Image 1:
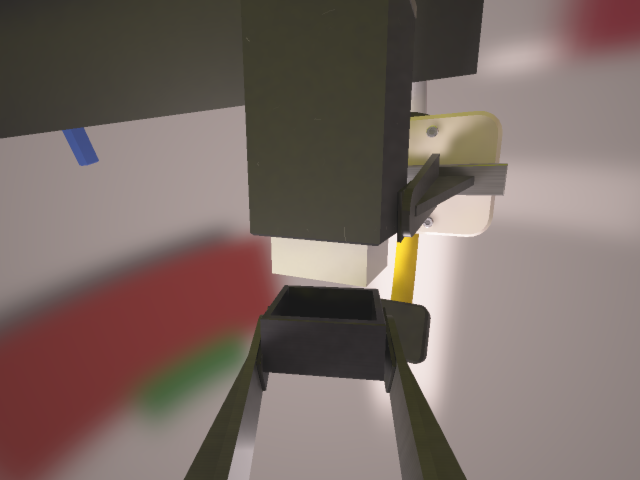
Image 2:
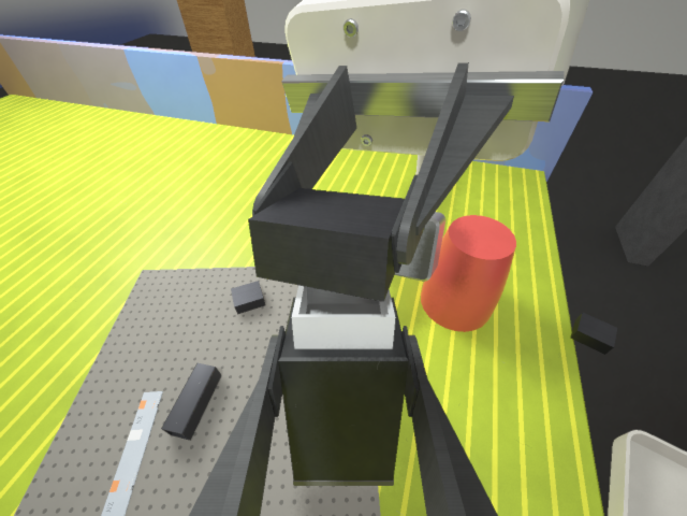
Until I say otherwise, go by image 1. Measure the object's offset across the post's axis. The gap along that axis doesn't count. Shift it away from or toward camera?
Toward
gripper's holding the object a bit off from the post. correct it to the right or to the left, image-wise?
to the right
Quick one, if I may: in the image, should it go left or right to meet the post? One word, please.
right
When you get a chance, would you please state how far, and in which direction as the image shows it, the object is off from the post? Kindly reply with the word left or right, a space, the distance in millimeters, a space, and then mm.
left 1.5 mm
